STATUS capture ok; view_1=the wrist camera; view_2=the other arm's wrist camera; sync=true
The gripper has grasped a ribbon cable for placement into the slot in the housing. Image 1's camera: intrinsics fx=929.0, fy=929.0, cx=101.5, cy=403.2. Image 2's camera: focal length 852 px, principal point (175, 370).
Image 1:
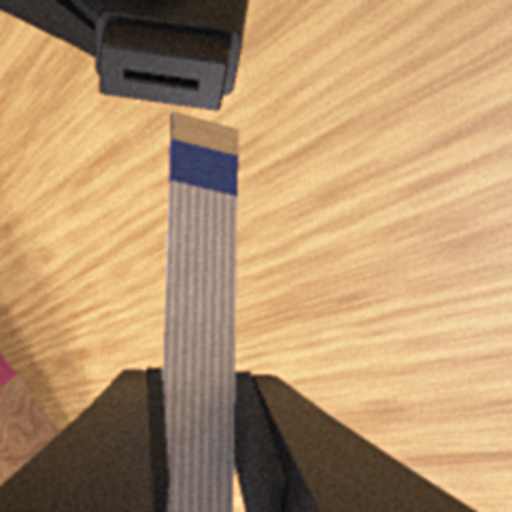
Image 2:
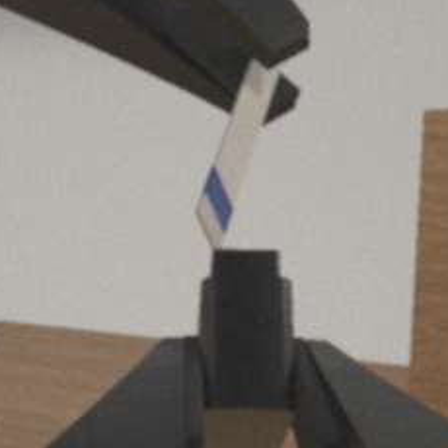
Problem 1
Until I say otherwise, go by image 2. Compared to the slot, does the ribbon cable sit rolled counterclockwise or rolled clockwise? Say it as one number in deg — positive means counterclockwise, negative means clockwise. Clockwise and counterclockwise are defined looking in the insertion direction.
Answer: -22.8
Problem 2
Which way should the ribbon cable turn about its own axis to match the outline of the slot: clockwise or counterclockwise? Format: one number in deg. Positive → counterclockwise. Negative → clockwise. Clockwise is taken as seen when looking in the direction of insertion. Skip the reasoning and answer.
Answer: 22.8
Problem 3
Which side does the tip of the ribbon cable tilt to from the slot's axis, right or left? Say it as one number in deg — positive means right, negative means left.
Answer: -15.0
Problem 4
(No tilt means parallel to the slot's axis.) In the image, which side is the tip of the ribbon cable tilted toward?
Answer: Left
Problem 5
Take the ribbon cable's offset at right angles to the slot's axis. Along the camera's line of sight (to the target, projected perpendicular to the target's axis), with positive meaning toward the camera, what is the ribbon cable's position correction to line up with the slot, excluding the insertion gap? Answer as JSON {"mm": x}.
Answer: {"mm": 7.2}
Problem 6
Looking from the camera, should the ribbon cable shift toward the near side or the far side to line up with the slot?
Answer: Near side
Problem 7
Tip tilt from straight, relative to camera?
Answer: 9.0° toward the camera.
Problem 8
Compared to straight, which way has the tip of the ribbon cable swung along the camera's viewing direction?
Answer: Toward the camera
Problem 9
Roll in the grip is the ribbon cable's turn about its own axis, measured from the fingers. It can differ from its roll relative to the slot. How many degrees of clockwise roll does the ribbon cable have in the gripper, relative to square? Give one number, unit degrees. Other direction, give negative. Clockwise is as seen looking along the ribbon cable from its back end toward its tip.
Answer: 22.8
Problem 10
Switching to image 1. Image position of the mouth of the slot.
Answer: (161, 80)
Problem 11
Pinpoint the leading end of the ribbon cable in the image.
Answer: (205, 121)
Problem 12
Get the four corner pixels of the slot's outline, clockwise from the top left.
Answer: (125, 70), (197, 81), (196, 89), (124, 79)
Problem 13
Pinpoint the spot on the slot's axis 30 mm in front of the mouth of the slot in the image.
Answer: (126, 238)
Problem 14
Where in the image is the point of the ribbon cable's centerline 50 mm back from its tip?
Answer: (197, 489)
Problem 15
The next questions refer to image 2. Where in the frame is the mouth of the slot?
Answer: (240, 279)
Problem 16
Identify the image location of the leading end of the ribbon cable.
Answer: (206, 233)
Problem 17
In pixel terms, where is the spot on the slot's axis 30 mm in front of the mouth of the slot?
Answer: (238, 113)
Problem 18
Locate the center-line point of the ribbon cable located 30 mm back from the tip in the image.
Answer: (251, 106)
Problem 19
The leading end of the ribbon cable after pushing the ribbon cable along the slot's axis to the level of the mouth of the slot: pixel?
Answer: (206, 301)
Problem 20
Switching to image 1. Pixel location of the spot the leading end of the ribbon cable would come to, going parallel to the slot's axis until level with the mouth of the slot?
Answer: (216, 60)
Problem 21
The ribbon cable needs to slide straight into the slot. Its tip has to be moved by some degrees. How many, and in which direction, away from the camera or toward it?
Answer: 15.1 degrees, away from the camera.
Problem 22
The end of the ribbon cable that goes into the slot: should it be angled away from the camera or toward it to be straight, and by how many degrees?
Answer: Away from the camera, 15.1°
